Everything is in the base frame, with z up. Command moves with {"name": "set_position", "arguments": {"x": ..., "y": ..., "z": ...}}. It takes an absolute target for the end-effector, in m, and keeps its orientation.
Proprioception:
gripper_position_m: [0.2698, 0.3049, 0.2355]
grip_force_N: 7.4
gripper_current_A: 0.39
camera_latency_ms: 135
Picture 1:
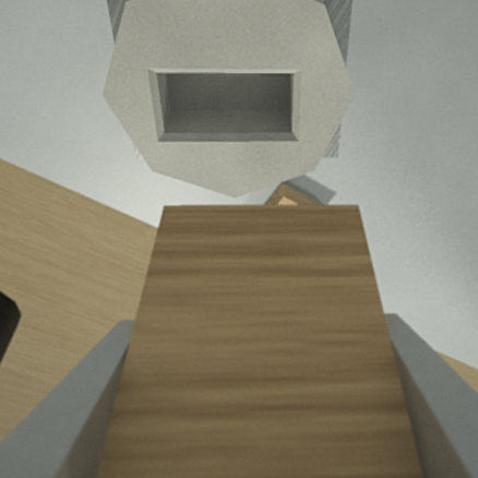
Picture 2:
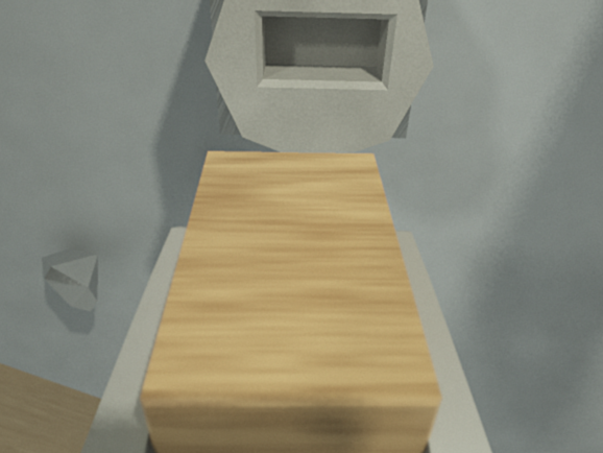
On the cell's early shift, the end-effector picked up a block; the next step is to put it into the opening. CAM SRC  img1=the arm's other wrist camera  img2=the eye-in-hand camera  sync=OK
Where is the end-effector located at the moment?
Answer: [0.2698, 0.3049, 0.2355]
